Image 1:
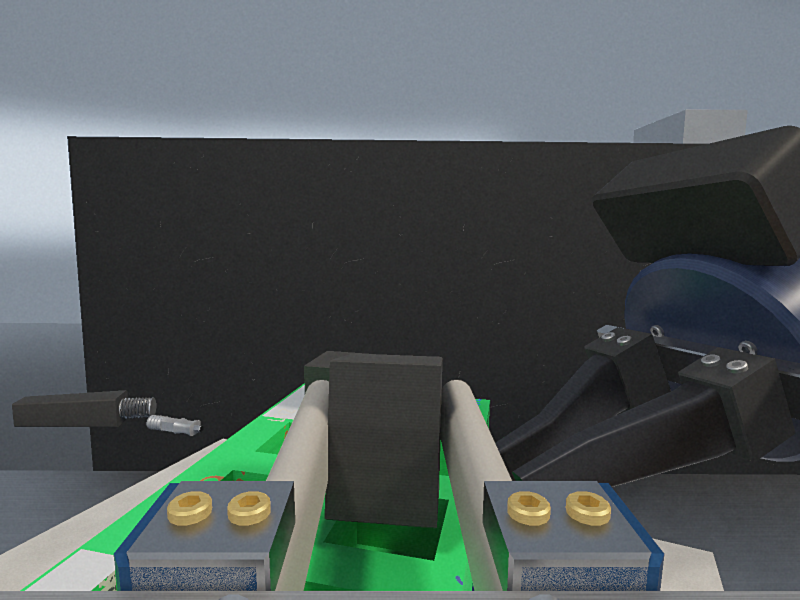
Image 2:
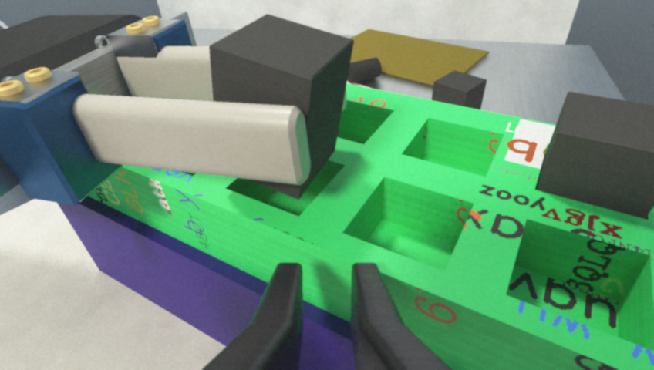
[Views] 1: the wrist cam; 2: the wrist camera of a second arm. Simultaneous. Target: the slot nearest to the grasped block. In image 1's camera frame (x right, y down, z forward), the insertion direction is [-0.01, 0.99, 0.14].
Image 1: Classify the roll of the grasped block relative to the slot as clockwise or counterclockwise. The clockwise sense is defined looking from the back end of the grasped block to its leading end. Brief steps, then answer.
Across its leading end, its midline runs from [336, 500] to [438, 508]
Matched to the slot, that would run from [338, 498] to [437, 510]
So it's rolled about 7° counterclockwise
Answer: Counterclockwise
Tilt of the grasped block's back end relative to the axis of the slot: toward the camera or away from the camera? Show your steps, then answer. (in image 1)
If it were straight, the grasped block would be seen about 60° from end-on
It's seen about 70° from end-on
Its back end leans 70 - 60 = 10° away from the camera, so its leading end points toward the camera
Answer: Away
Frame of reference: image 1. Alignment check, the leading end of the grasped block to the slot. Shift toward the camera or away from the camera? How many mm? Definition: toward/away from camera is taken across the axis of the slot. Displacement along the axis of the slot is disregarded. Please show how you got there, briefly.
Image 1: leading end at [386, 504], slot at [390, 519]
Image 2: leading end at [279, 159], slot at [286, 176]
Let g be the gap along the axis, d the offset away from image 1's camera, and s the offset to the right in image 1
s ≈ -1.0 mm
In image 1 it looks 3.4 mm out along the axis: 0.85 g + 0.53 d = 3.4
In image 2 it looks -1.3 mm across the axis (right is positive): 0.9 d - 0.44 s = -1.3
Solving: g = 5.2 mm, d = -1.9 mm
Answer: 1.9 mm away
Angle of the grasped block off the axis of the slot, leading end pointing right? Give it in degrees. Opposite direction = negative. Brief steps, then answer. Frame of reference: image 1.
Leading end at [386, 504]
30 mm back along its center line: [390, 382]
If it were straight, that would be at [388, 387]
The difference has a component of 2.3 px right
At about 4.09 px/mm, that's 2.3 / 4.09 = 0.6 mm
Its back end leans asin(0.6 / 30) = 1° that way, so its leading end points left
Answer: -1
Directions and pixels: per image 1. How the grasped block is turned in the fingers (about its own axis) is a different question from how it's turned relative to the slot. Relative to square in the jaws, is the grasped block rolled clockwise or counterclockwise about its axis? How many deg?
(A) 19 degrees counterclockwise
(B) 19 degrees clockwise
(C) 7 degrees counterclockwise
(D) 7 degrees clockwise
D
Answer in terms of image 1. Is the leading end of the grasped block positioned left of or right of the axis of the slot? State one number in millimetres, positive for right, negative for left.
-1.0
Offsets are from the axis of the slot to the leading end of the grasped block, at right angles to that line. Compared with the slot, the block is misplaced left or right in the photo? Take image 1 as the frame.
Left
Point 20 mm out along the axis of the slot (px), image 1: [391, 444]
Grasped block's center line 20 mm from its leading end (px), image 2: [283, 101]
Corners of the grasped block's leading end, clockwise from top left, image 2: [218, 168], [264, 125], [334, 151], [298, 200]
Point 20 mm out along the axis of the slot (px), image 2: [278, 117]
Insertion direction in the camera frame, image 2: [0.05, 0.78, 0.62]
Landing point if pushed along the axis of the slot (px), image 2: [281, 173]
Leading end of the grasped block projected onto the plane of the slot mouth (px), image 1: [386, 523]
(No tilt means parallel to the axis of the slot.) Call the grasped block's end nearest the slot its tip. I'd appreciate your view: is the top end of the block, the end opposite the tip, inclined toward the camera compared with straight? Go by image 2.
Yes
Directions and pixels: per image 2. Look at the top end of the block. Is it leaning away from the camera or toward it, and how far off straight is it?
Toward the camera, 6 degrees
